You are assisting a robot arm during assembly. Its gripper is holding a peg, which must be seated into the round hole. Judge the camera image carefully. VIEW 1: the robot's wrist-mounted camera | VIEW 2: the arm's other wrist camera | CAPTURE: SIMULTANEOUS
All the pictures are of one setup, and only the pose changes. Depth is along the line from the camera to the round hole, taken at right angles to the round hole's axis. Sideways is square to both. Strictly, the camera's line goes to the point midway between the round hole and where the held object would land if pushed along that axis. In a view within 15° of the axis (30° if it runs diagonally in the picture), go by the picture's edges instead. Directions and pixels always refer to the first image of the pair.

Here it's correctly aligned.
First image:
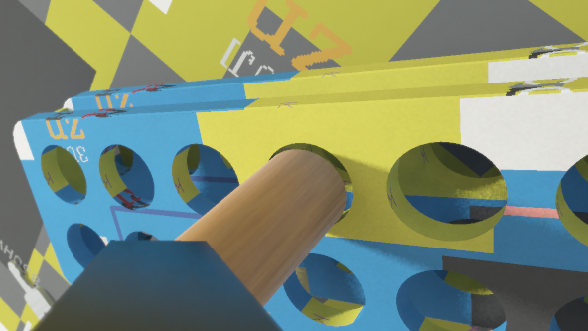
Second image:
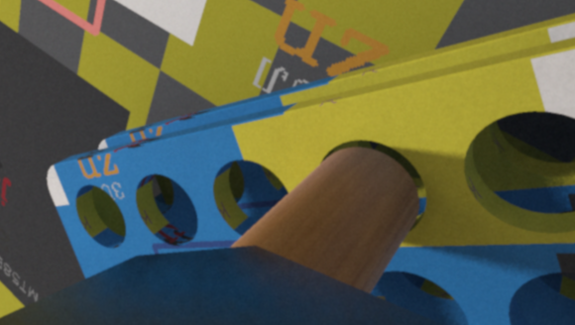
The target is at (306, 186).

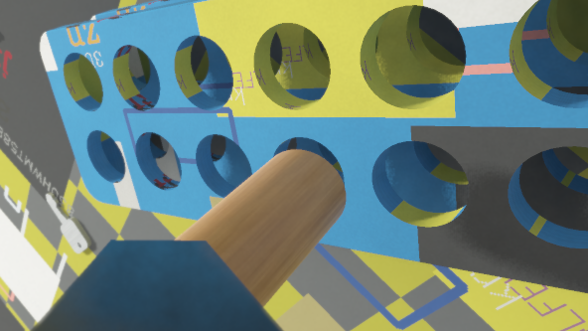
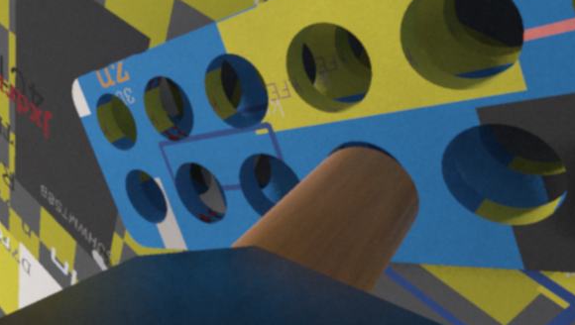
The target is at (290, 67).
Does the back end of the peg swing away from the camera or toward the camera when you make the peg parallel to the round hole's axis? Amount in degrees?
6° away
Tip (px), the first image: (302, 190)
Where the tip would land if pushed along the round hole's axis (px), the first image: (342, 158)
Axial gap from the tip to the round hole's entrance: 18.8 mm

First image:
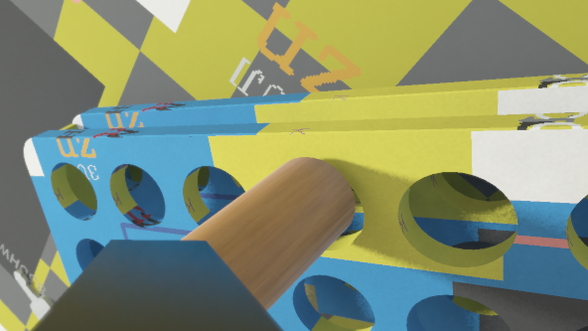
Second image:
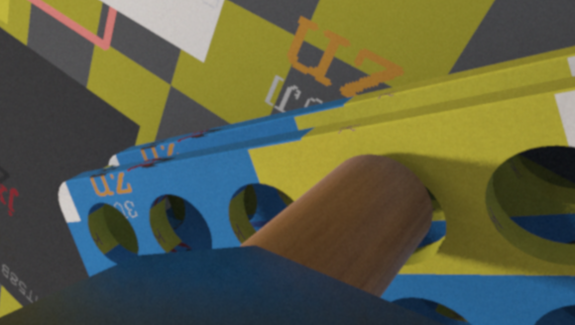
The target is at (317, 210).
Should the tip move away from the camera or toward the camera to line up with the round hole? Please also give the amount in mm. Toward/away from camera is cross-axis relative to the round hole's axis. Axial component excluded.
3.6 mm away
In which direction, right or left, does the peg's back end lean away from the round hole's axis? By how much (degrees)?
3° left
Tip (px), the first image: (311, 198)
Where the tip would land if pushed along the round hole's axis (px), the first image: (316, 193)
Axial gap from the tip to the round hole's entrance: 3.0 mm
